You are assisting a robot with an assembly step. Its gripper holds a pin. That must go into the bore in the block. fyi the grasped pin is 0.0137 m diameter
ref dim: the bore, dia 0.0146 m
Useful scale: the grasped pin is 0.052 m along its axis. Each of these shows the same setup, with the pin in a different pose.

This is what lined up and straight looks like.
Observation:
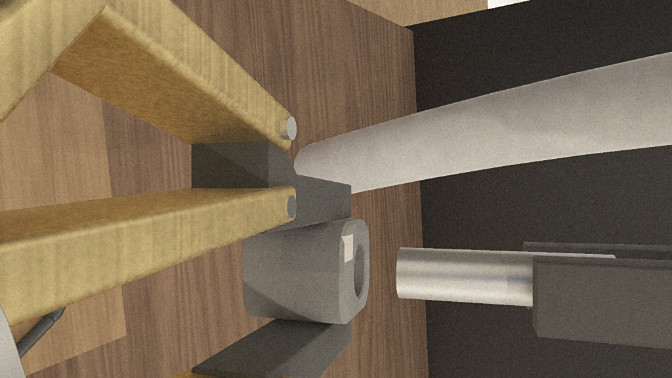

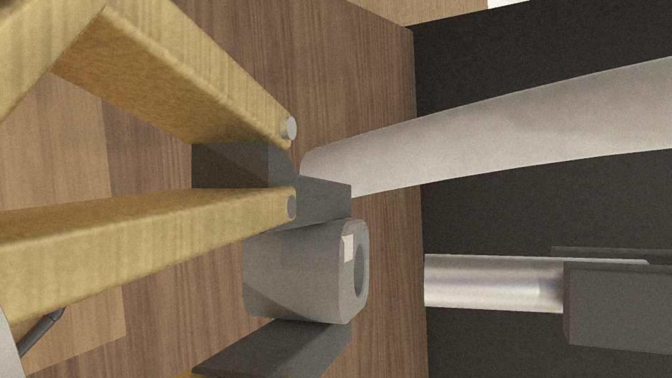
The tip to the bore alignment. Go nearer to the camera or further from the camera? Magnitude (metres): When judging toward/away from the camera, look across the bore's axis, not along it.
Further, 0.0023 m

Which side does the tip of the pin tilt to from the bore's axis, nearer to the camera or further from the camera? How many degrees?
Nearer, 3°
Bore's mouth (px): [360, 270]
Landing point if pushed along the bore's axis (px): [358, 276]

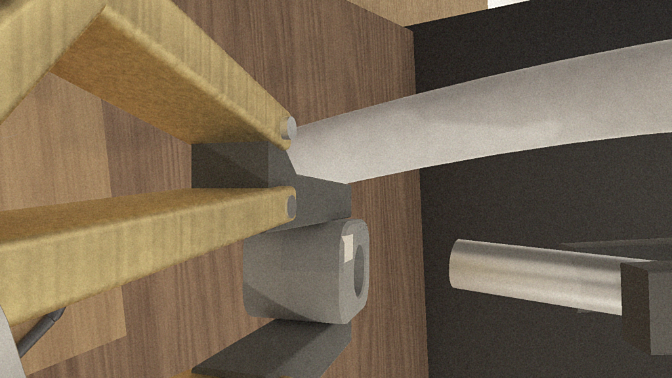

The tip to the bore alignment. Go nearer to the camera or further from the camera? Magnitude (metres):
Nearer, 0.0077 m

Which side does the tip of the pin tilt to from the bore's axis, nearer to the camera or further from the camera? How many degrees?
Further, 15°
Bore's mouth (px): [360, 270]
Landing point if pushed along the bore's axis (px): [366, 259]
